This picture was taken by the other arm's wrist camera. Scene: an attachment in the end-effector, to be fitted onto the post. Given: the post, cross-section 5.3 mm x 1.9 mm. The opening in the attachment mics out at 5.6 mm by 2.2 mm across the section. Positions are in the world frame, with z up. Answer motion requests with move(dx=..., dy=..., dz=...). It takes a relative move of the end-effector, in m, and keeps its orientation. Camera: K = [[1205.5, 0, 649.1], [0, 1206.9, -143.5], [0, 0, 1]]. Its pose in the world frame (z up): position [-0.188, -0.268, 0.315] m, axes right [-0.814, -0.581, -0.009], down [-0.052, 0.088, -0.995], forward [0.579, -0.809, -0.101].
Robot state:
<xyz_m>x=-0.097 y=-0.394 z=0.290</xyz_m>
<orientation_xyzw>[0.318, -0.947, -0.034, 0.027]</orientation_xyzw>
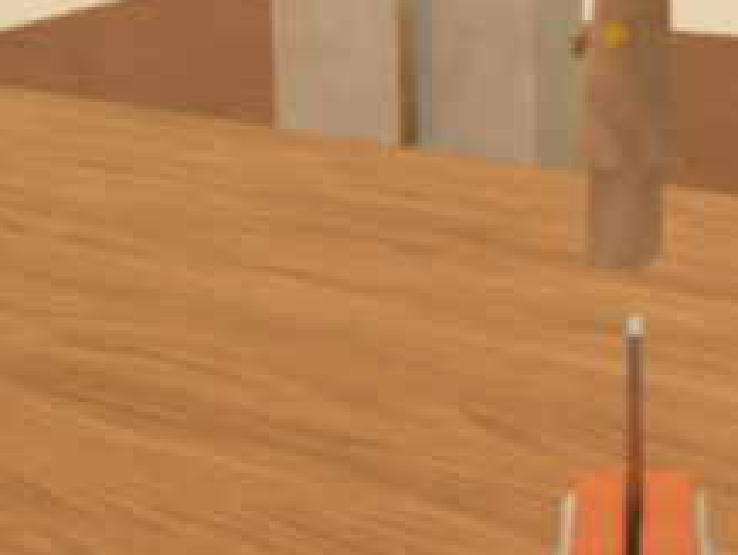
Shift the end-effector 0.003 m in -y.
move(dx=0.000, dy=-0.003, dz=0.000)
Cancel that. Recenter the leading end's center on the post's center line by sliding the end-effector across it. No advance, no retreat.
move(dx=-0.001, dy=-0.001, dz=0.000)
